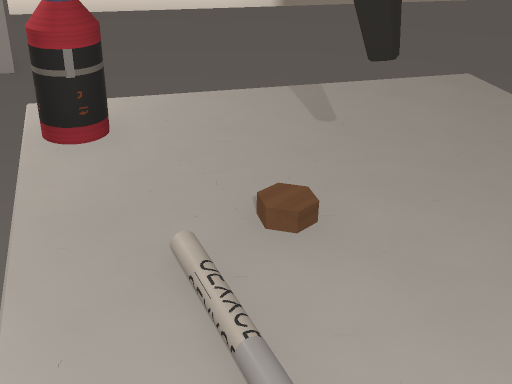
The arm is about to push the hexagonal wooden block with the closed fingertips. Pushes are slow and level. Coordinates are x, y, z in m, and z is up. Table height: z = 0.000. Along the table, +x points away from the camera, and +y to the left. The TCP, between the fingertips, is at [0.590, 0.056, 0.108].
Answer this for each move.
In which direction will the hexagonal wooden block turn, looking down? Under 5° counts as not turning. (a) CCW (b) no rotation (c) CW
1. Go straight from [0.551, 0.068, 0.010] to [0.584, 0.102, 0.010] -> b
